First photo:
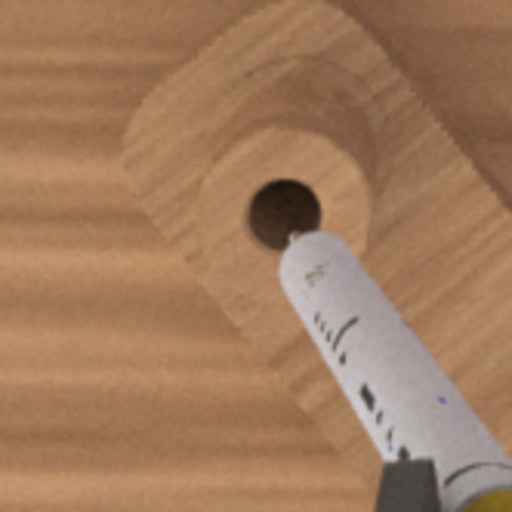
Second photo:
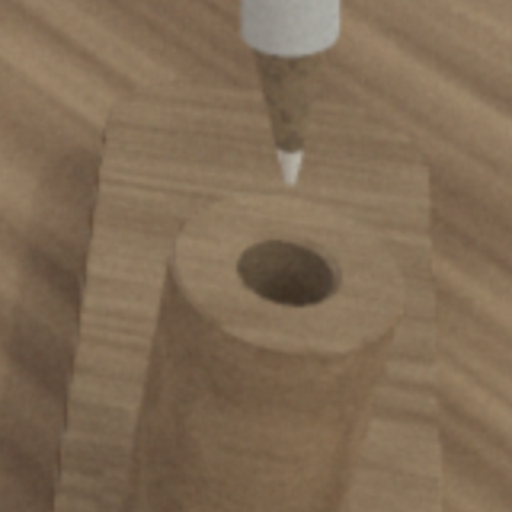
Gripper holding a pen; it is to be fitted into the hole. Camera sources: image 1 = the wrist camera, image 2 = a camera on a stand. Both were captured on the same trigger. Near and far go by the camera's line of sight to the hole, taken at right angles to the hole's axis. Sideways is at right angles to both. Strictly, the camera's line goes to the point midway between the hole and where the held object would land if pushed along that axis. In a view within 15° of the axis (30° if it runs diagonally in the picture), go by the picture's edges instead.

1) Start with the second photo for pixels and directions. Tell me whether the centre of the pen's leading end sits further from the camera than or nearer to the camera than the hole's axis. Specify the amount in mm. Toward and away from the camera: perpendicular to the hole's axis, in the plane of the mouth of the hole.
further, 1 mm
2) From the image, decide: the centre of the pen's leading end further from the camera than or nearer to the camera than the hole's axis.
further
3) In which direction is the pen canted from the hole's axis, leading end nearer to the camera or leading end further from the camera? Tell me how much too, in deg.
nearer, 5°
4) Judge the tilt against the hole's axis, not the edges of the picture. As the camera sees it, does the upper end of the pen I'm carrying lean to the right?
No
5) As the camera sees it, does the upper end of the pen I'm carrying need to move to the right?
Yes
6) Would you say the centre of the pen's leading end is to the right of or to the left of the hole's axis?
left
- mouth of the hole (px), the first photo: [284, 216]
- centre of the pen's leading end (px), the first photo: [294, 236]
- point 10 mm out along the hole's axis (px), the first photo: [279, 240]
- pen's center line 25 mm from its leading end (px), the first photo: [335, 297]
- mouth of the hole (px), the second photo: [286, 268]
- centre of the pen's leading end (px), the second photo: [290, 182]
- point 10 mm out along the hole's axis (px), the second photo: [307, 178]
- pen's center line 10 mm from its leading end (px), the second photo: [290, 77]
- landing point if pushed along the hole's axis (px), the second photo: [272, 258]
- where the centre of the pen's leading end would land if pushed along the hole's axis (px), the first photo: [298, 216]
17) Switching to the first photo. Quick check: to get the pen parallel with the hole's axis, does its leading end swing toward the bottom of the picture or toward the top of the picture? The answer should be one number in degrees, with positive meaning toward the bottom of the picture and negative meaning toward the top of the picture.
-1
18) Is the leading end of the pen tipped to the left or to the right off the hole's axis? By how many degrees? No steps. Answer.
left, 12°
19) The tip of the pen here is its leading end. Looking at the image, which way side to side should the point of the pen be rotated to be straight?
Right
